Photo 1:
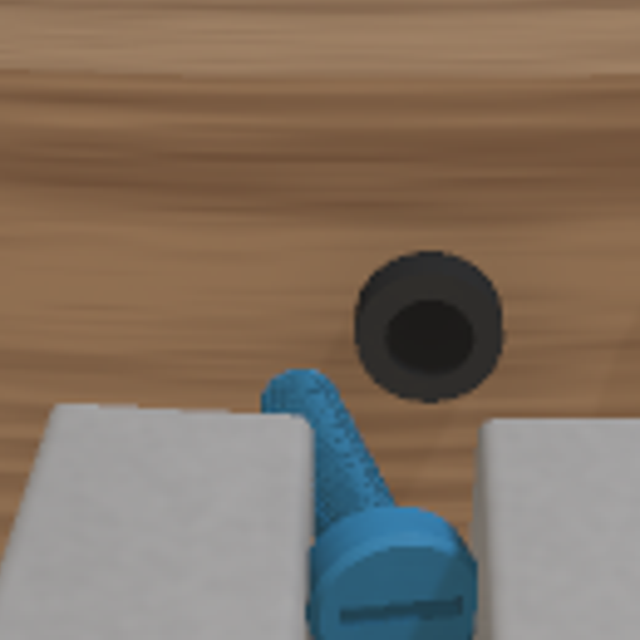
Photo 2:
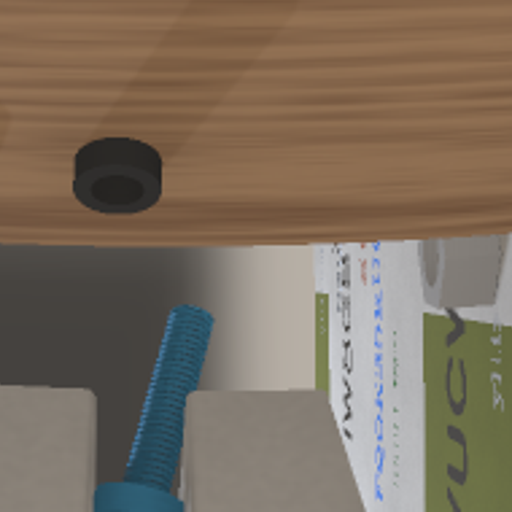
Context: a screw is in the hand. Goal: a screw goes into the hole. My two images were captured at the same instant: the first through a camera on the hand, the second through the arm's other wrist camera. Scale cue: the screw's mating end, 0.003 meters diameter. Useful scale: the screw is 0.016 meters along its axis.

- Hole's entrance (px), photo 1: [429, 339]
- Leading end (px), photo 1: [298, 400]
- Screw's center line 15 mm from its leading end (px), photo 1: [394, 599]
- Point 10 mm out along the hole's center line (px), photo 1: [434, 445]
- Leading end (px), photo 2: [192, 315]
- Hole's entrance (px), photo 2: [117, 190]
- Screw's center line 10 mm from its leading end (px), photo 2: [156, 448]
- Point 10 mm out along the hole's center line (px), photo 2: [114, 314]
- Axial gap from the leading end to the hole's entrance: 9.2 mm
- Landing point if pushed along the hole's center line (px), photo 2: [190, 203]
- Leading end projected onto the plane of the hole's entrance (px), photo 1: [306, 305]
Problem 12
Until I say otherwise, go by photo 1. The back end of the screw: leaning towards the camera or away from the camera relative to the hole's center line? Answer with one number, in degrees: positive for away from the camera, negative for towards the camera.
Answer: 0
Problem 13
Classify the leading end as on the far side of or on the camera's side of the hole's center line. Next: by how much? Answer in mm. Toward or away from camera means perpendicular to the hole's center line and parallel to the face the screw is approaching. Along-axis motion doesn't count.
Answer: Camera's side, 1.4 mm
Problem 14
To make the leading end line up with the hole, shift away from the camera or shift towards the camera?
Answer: Away
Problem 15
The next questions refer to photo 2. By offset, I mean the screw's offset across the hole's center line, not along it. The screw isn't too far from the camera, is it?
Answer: Yes, it is.
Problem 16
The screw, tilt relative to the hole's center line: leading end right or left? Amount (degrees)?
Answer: Right, 13°
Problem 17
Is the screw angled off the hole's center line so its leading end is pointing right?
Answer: Yes
